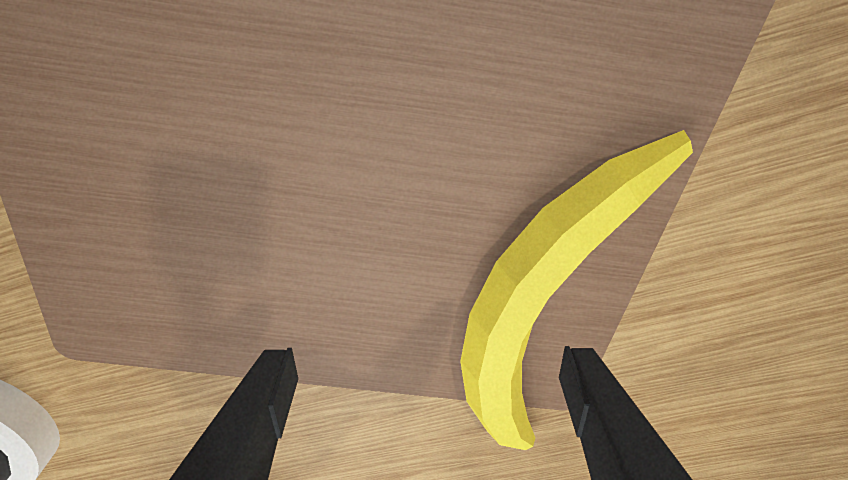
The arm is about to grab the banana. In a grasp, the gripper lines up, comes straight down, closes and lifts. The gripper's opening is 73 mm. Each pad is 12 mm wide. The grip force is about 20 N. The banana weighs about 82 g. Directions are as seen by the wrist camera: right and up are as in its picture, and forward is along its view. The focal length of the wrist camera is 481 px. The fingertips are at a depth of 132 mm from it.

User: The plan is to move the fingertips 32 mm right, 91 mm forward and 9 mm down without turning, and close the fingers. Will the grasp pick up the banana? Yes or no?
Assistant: Yes
